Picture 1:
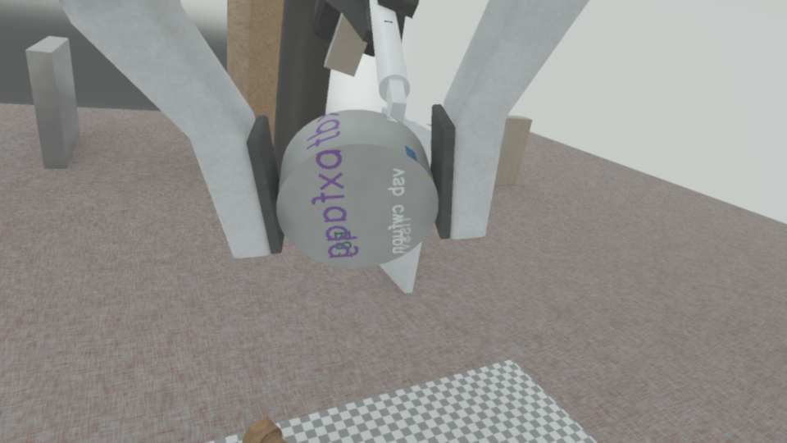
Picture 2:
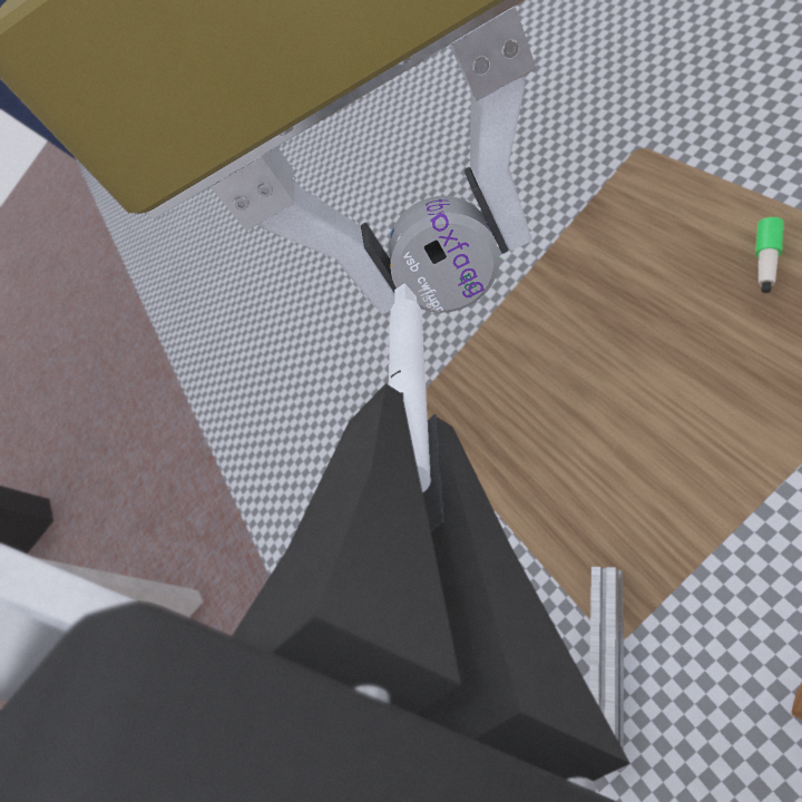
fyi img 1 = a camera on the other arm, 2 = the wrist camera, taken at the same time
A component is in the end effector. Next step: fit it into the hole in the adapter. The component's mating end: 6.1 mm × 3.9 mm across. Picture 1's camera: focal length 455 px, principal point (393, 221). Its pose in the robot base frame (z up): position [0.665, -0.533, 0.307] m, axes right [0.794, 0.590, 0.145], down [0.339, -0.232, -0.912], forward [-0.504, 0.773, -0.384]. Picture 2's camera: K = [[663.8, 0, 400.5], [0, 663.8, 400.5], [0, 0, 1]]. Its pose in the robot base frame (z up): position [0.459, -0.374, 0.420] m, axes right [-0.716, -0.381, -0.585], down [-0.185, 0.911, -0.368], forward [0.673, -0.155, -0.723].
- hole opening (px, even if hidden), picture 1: (355, 145)
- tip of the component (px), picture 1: (397, 113)
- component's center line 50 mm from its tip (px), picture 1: (385, 32)
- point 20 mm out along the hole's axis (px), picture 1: (352, 105)
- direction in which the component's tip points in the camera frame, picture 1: [0.07, 0.71, -0.70]
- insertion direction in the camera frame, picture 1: [0.11, 0.66, -0.74]
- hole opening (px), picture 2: (435, 252)
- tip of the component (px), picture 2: (405, 293)
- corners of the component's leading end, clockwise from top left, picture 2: (394, 289), (404, 282), (417, 297), (406, 304)
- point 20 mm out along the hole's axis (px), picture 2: (442, 283)
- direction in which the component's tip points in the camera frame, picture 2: [0.00, -0.59, 0.81]
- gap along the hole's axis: 15.1 mm
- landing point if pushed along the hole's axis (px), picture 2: (402, 270)
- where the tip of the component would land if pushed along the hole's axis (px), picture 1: (405, 144)
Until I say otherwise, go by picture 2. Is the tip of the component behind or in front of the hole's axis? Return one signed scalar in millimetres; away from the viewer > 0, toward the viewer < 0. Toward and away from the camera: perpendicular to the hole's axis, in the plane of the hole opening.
4.0
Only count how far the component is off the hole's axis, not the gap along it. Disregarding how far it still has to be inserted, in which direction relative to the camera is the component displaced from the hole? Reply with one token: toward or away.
away
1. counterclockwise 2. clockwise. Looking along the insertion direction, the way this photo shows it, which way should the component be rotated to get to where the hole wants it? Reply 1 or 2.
2
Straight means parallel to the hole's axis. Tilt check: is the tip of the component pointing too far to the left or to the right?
right
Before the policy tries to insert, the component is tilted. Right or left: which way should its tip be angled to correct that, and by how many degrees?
Left, 3 degrees
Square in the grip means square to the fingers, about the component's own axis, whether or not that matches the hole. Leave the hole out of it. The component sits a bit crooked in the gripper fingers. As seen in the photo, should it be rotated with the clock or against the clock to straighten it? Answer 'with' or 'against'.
against
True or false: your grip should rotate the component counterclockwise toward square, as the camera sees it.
True
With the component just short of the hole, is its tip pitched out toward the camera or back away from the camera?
Back away from the camera
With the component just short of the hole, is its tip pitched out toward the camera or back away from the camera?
Back away from the camera
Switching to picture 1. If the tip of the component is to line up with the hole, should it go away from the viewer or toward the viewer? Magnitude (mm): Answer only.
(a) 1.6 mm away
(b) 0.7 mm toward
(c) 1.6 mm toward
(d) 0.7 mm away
c
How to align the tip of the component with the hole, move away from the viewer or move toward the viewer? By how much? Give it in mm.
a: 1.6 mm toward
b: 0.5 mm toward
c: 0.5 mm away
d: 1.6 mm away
a
